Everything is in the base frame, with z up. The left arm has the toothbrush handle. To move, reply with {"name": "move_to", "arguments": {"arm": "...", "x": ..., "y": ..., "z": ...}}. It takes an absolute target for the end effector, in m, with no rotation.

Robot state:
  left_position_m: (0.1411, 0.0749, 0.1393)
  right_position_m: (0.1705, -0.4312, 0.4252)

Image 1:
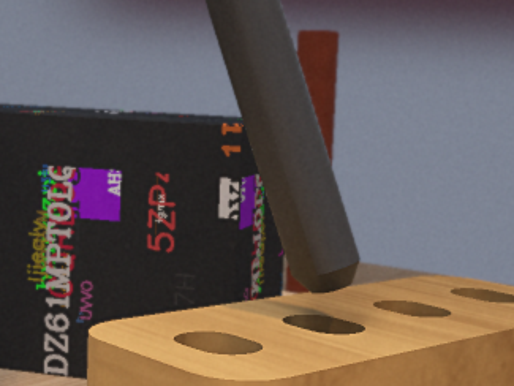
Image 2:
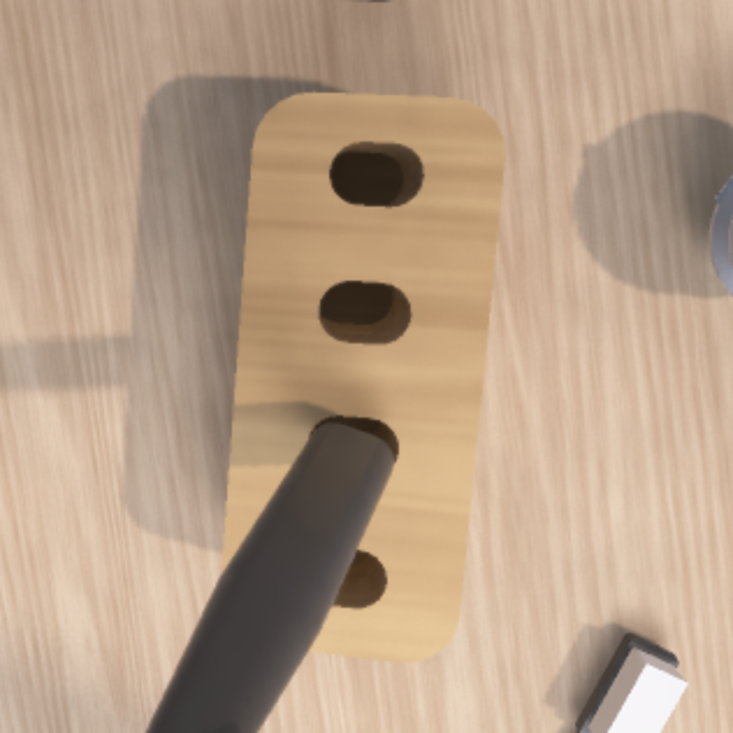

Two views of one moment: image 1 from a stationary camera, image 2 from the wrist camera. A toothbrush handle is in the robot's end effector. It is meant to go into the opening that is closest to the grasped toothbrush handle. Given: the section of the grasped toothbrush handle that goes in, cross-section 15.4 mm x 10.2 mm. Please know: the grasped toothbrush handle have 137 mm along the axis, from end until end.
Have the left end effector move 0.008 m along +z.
{"name": "move_to", "arguments": {"arm": "left", "x": 0.1411, "y": 0.0749, "z": 0.1473}}
